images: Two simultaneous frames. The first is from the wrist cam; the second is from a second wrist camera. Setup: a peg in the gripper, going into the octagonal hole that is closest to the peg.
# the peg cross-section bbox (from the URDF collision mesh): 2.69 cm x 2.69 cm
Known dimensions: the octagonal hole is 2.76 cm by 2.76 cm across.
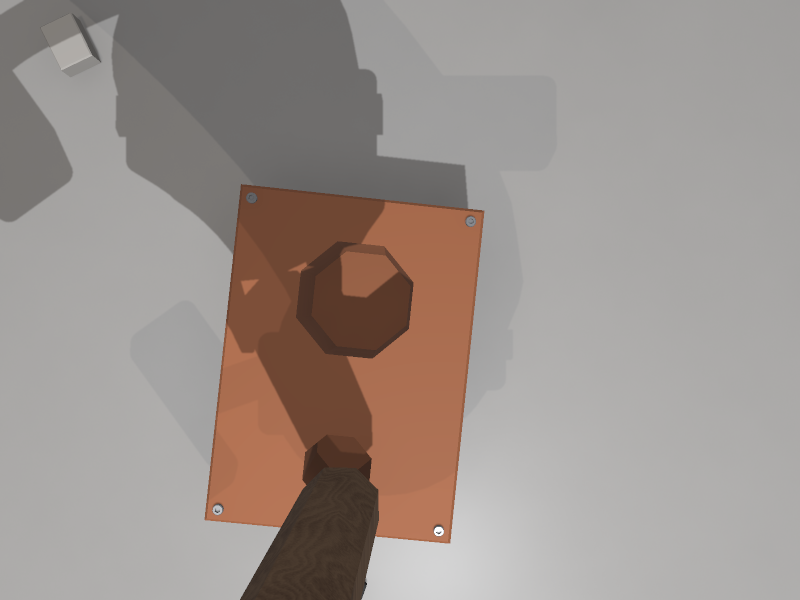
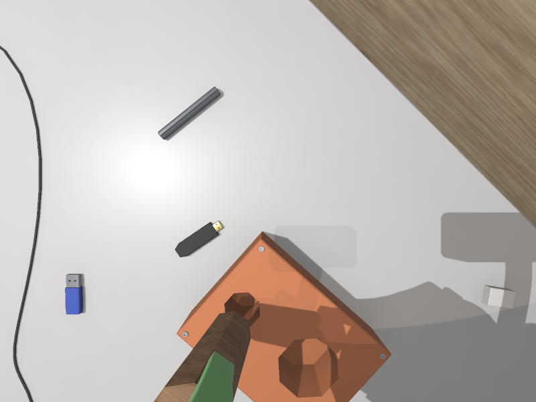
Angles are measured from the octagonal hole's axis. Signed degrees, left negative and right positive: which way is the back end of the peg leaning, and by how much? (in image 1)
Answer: -2.7°
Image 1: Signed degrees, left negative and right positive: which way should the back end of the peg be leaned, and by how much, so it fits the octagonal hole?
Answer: +2.7°
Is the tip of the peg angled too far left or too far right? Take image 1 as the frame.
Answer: Too far right
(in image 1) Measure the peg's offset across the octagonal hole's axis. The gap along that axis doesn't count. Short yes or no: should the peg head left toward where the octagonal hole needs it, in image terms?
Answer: Yes
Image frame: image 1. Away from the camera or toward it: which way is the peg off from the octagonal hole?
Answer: away
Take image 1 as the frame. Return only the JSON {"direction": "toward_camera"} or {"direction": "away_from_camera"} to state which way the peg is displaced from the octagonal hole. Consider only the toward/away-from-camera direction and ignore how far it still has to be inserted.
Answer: {"direction": "away_from_camera"}
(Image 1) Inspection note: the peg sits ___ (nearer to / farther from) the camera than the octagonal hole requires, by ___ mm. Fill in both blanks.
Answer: Farther from, 1.3 mm
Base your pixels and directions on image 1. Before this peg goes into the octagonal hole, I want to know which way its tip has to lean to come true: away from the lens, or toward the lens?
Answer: Away from the lens
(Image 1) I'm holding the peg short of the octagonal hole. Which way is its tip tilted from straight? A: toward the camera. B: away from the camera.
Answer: A
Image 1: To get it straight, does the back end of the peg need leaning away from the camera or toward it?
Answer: Toward the camera
